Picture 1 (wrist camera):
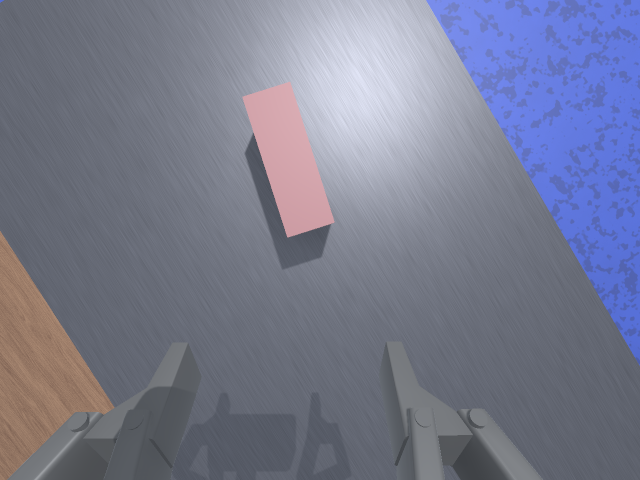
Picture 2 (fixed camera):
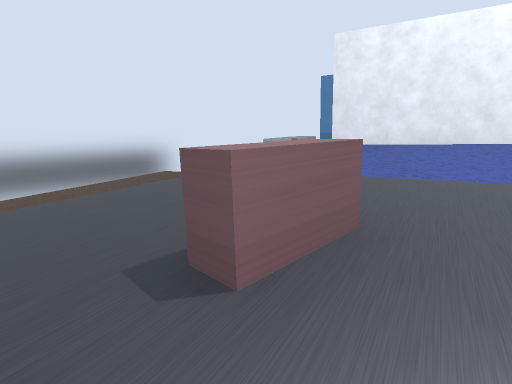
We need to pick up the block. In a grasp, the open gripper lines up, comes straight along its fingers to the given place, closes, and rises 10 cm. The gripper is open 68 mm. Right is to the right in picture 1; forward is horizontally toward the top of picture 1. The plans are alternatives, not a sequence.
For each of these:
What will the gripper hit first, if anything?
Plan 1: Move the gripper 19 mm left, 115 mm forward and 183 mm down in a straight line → The block
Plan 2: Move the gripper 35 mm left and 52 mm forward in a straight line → Nothing
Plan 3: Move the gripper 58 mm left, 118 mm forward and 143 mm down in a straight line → The block
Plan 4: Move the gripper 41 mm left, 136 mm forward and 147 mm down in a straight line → The block
